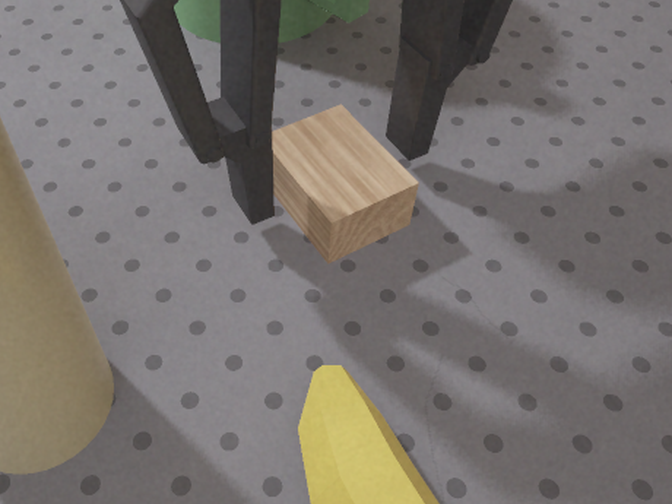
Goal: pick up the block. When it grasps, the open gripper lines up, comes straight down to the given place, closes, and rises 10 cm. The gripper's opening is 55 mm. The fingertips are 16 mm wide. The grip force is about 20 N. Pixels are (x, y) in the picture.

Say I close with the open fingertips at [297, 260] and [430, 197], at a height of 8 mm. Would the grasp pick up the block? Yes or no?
Yes
